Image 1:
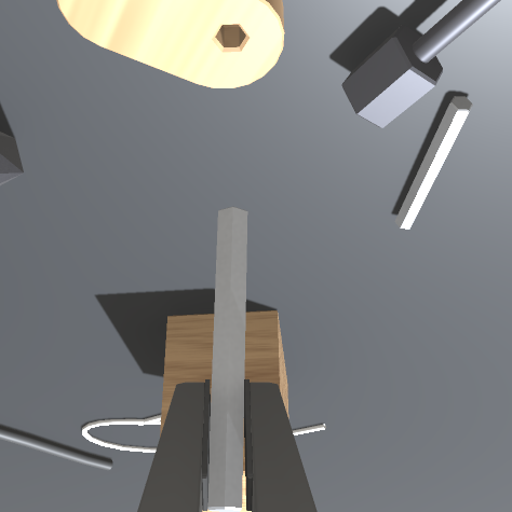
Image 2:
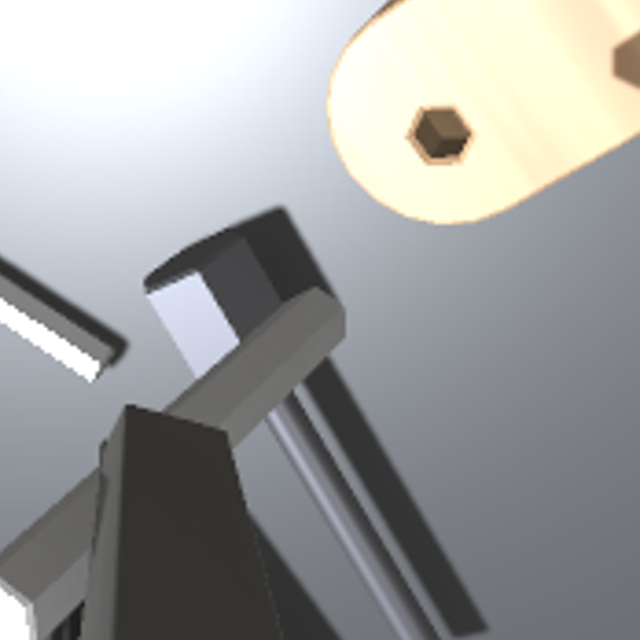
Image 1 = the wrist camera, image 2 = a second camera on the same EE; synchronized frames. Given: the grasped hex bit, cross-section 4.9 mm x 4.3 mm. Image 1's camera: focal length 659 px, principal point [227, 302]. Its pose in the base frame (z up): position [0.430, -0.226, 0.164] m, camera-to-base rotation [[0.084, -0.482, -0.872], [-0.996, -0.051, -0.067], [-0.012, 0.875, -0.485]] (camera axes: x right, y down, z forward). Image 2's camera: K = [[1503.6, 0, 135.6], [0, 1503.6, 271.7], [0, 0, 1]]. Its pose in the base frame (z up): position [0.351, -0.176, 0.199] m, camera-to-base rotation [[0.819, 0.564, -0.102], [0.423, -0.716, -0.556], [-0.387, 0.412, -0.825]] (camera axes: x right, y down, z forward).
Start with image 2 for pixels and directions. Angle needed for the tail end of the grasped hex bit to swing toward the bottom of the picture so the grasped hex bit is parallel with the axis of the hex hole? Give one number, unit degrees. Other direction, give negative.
4

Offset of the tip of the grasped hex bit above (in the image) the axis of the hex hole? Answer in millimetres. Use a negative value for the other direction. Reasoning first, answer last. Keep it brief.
Tip at [319, 317], hex hole at [440, 135]
Gap along the axis ≈ 37.5 mm
Pushed straight in, it lands at [435, 140]
Its miss has a component of 5.5 px toward the bottom of the picture
Scale that way ≈ 10.16 px/mm
Offset = 5.5 / 10.16 = 0.5 mm
Answer: -0.5

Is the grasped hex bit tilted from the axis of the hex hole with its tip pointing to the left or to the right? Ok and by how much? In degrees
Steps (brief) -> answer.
Tip at [319, 317]
30 mm back along its center line: [112, 510]
If it were straight, that would be at [164, 553]
The difference has a component of 55.2 px to the left
At about 17.09 px/mm, that's 55.2 / 17.09 = 3.2 mm
Its tail end leans asin(3.2 / 30) = 6° that way, so its tip points to the right
Answer: Right, 6°
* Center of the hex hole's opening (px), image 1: [230, 38]
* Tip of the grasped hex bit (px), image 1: [232, 213]
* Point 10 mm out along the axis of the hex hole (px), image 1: [230, 79]
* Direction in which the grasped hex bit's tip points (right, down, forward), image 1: [0.03, -0.93, 0.37]
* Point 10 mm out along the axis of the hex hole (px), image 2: [415, 174]
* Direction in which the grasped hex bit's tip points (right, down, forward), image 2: [0.48, -0.34, 0.81]
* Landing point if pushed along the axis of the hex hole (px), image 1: [234, 39]

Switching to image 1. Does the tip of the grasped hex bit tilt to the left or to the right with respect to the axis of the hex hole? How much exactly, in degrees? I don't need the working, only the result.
Right, 1°
